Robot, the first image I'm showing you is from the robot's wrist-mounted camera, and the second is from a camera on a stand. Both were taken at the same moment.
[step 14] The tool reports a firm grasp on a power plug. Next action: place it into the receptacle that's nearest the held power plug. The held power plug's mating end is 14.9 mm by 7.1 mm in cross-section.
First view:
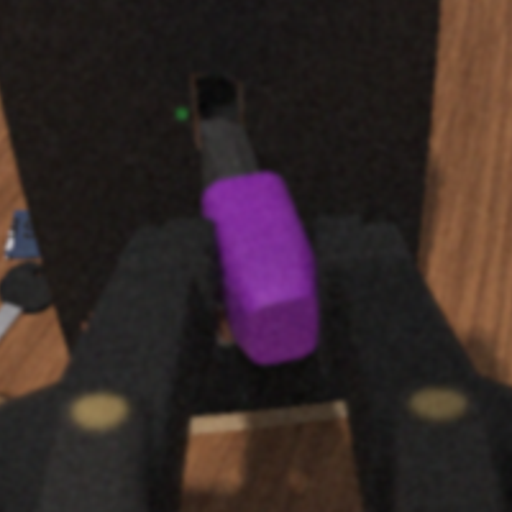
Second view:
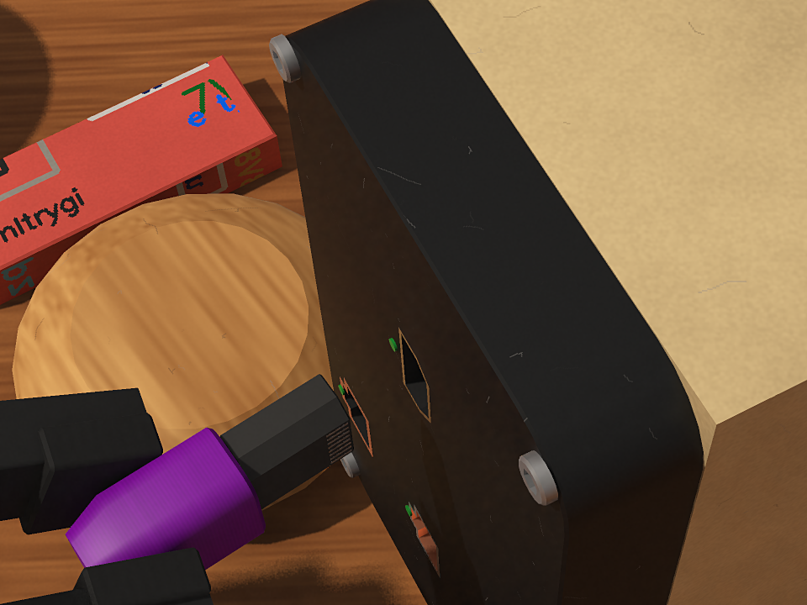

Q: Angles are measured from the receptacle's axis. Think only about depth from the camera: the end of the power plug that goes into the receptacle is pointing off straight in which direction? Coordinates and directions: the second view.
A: Away from the camera
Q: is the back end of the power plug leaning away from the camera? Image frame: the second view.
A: no
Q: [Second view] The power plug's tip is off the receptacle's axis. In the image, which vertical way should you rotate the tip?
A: Down
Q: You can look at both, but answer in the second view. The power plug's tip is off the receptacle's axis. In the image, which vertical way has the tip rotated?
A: Up
